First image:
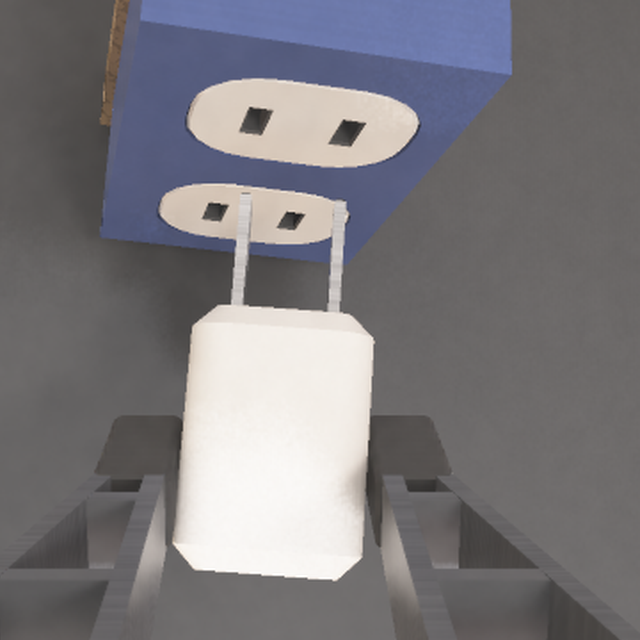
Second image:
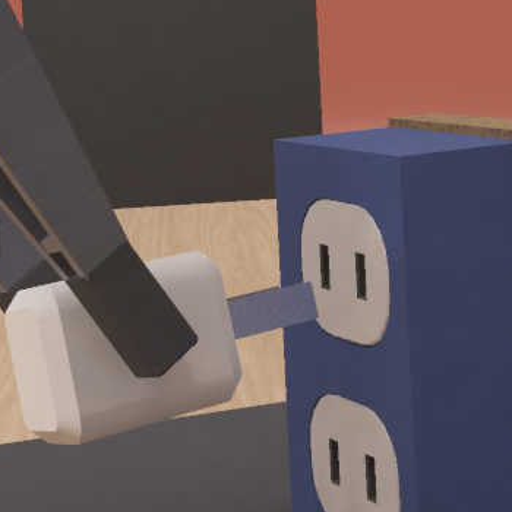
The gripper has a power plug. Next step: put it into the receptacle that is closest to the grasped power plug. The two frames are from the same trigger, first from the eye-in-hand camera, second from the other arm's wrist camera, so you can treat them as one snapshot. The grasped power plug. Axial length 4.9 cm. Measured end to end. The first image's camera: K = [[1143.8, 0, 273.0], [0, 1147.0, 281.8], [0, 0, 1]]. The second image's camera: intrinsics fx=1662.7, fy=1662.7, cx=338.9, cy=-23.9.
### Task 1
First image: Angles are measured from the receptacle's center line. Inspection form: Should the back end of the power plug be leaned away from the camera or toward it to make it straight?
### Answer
The back end should be leaned 5° toward the camera.

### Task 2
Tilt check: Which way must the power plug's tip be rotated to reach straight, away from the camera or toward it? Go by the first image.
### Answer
The tip must be rotated 5° away from the camera.

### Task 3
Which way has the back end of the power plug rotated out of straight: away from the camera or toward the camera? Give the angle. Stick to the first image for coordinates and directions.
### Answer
Away from the camera, 5°

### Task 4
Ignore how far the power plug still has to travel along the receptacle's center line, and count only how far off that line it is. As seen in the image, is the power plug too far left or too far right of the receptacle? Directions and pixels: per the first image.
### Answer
Too far left

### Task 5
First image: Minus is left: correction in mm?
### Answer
0.7 mm

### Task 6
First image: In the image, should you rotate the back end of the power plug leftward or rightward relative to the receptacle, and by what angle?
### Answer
Rightward, 2°

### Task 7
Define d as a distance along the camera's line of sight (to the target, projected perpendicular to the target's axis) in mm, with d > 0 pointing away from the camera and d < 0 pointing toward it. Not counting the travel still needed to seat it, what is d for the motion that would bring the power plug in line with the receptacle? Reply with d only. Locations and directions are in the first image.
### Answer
-3.9

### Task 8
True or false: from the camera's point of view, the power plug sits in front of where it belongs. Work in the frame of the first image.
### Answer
False
